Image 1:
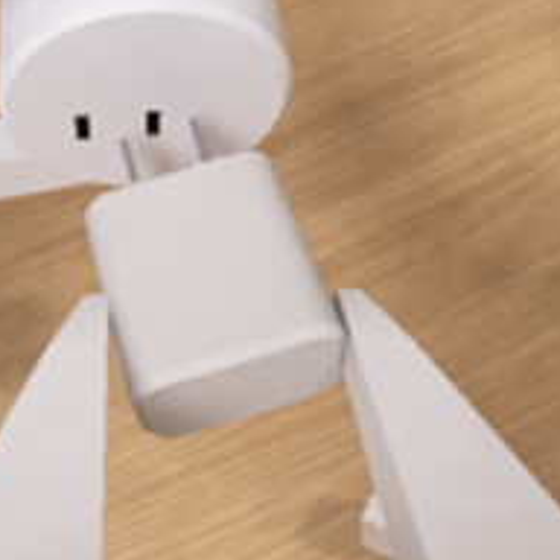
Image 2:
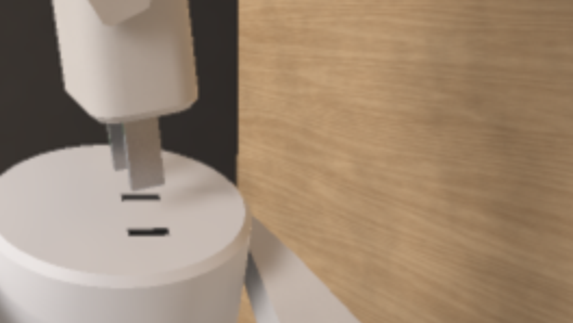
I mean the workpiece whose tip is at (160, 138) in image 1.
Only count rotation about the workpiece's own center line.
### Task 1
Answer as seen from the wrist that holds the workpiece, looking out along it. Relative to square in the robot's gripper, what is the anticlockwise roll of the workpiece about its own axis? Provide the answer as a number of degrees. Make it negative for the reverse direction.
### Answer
11
